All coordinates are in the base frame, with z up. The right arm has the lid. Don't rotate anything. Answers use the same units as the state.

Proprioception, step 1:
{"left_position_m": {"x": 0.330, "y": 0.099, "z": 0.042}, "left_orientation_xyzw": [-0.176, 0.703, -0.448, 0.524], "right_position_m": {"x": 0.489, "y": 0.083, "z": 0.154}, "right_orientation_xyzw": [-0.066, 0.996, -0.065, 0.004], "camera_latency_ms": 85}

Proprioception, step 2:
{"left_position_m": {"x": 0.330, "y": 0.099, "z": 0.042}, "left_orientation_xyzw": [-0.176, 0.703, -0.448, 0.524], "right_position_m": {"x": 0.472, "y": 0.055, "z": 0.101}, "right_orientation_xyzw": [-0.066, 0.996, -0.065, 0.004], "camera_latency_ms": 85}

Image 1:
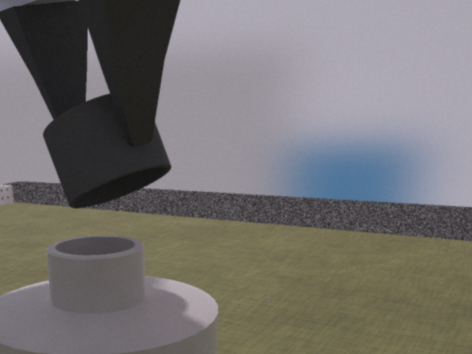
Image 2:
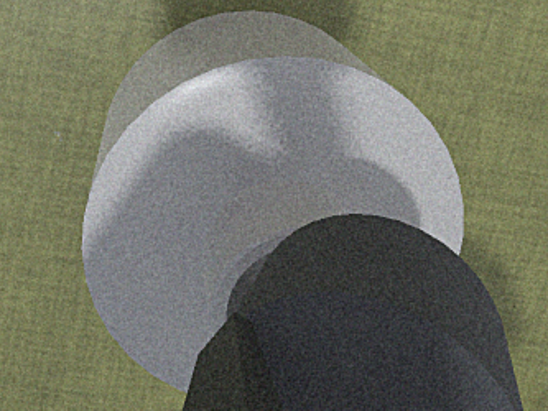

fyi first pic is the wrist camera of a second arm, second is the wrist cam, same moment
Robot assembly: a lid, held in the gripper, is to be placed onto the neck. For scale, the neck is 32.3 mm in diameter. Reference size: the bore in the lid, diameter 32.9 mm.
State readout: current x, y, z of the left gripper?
{"x": 0.330, "y": 0.099, "z": 0.042}
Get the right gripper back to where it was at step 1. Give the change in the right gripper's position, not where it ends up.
{"x": 0.017, "y": 0.028, "z": 0.053}
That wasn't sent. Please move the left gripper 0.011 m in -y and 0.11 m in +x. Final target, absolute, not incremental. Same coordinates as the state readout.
{"x": 0.440, "y": 0.088, "z": 0.042}
